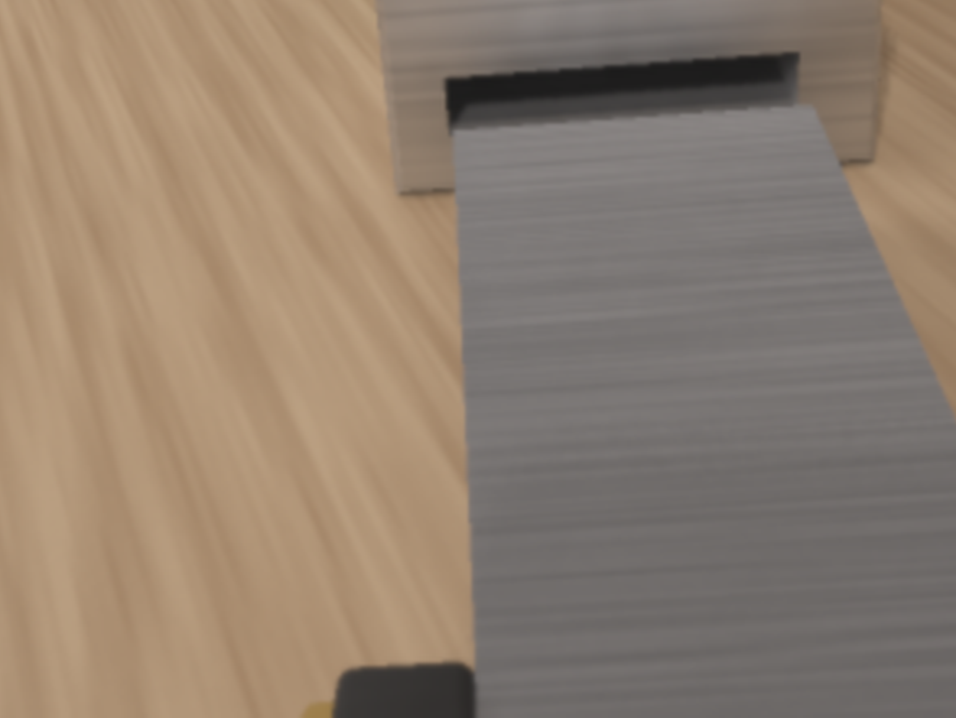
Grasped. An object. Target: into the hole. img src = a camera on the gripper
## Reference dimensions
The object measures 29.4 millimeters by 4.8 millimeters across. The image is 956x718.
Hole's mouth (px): (621, 94)
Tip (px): (632, 141)
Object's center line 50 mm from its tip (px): (751, 641)
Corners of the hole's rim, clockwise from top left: (443, 77), (799, 51), (798, 111), (448, 136)
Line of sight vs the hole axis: 31°
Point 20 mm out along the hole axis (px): (653, 228)
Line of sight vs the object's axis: 33°
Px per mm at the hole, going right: 11.6
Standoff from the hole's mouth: 7.3 mm
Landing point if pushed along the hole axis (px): (621, 97)
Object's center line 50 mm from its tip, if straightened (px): (751, 641)
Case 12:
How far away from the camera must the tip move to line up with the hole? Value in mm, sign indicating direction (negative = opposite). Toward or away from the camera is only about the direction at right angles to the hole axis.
-0.3
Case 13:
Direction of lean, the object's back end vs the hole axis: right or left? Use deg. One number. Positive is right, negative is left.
0
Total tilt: 0°
